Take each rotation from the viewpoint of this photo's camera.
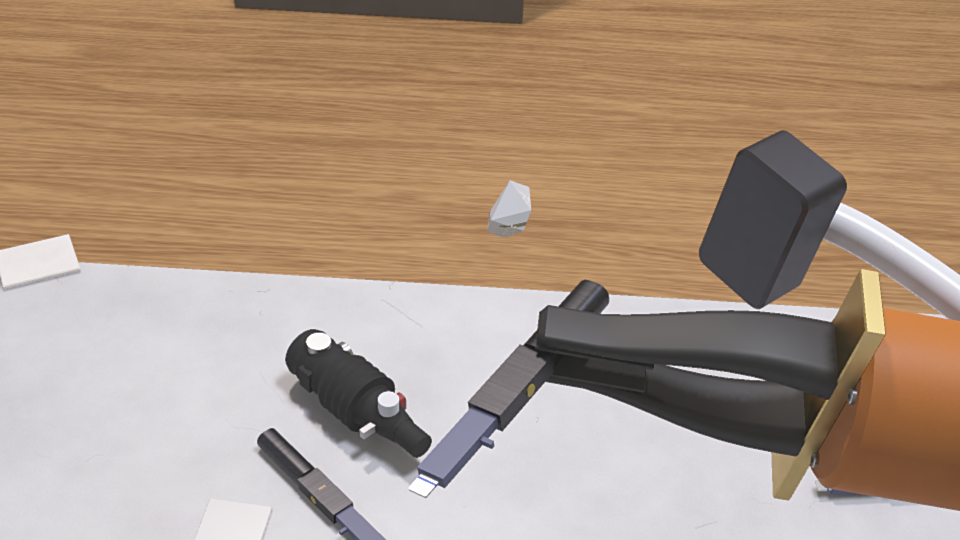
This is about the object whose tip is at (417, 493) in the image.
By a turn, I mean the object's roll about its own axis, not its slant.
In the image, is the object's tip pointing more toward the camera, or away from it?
Toward

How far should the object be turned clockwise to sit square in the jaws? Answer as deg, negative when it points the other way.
16.9
